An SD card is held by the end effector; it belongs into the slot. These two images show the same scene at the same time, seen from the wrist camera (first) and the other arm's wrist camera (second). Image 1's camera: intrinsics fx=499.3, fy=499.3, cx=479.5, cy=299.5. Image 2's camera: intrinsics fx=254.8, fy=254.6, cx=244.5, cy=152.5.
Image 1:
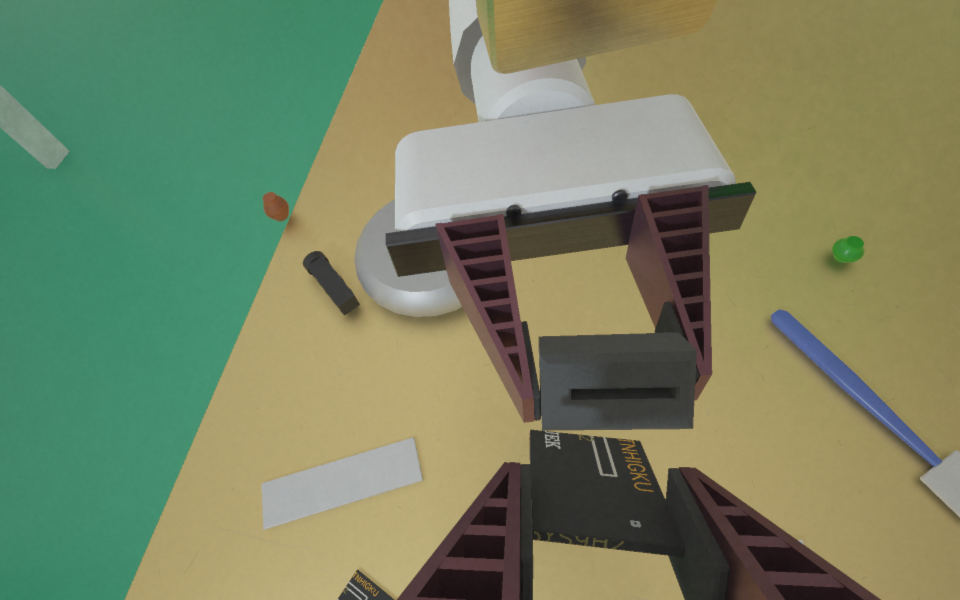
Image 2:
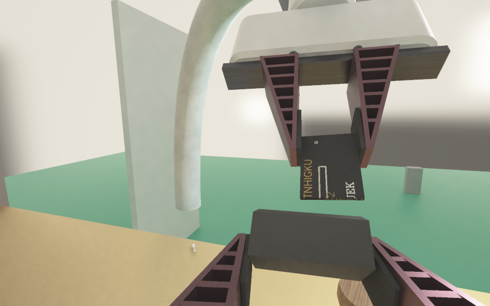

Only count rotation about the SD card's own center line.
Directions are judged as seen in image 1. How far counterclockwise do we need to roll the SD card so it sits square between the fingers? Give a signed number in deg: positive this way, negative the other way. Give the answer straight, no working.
5
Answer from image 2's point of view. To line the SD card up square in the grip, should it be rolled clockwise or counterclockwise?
Clockwise
